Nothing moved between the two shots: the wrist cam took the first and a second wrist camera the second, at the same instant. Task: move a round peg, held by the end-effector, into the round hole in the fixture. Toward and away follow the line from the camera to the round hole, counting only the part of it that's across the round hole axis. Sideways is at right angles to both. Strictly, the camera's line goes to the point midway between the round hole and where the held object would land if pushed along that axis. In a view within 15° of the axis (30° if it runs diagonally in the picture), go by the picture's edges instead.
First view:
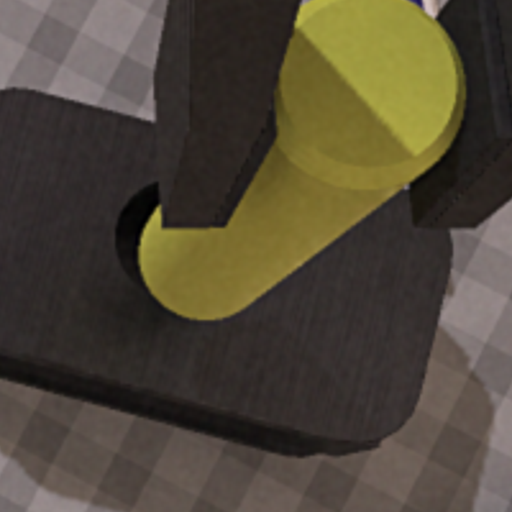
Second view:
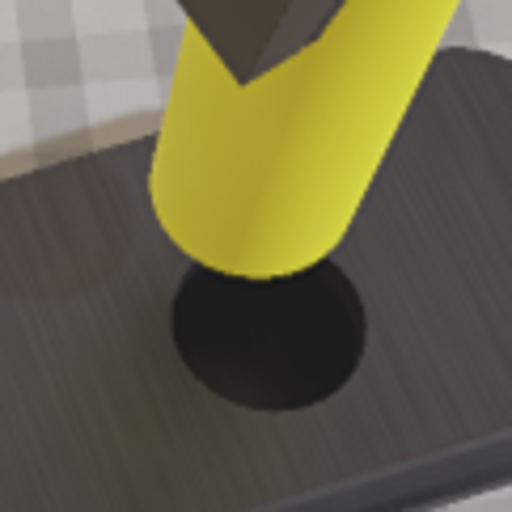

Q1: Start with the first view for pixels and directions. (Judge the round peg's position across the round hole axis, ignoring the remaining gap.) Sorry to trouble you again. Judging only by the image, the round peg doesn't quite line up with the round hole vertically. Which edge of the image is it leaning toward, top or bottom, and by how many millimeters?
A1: Bottom, 9.9 mm

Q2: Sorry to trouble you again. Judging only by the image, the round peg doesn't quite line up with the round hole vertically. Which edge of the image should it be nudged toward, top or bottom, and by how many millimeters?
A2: Top, 9.9 mm

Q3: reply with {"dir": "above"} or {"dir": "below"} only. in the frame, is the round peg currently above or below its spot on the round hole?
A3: {"dir": "below"}
